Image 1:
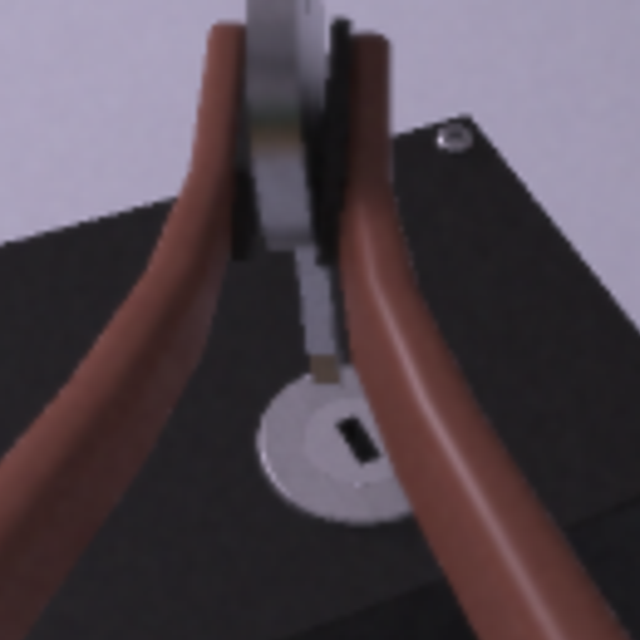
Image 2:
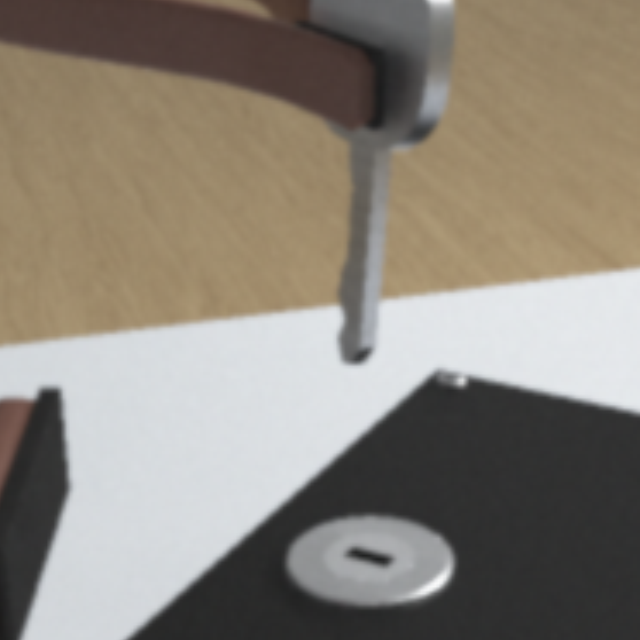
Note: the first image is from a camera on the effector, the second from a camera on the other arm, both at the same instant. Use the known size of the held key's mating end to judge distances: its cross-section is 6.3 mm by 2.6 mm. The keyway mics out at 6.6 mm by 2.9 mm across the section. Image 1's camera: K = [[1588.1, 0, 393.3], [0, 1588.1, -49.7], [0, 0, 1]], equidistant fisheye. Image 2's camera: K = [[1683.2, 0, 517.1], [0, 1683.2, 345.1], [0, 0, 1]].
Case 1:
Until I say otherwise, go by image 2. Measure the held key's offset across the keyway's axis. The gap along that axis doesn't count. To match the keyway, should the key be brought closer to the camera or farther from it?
Closer

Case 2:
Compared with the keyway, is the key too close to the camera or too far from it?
Too far

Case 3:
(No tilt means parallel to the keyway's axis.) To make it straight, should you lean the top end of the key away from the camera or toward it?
toward

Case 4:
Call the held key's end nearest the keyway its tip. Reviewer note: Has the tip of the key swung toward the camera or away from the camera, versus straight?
The tip has swung 7° toward the camera.

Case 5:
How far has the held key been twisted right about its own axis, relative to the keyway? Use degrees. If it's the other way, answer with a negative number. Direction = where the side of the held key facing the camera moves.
-28

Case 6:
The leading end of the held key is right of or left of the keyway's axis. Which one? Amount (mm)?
2.2 mm left

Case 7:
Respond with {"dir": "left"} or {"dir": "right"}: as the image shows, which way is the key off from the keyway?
{"dir": "left"}

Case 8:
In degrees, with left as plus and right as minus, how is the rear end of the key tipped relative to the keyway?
-4°

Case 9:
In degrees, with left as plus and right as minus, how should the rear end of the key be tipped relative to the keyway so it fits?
+4°
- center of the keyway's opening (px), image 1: (358, 440)
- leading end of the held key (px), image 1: (328, 382)
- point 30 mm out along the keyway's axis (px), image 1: (381, 264)
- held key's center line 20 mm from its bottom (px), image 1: (312, 254)
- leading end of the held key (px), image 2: (353, 362)
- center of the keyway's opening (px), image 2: (369, 557)
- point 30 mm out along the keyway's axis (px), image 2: (370, 355)
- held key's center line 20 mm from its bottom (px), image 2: (364, 218)
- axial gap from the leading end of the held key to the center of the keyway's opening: 23.8 mm
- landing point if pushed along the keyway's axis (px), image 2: (353, 515)
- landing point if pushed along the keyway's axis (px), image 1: (314, 514)

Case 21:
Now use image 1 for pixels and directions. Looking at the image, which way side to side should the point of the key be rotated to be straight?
Left

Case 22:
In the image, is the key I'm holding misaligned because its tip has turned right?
Yes
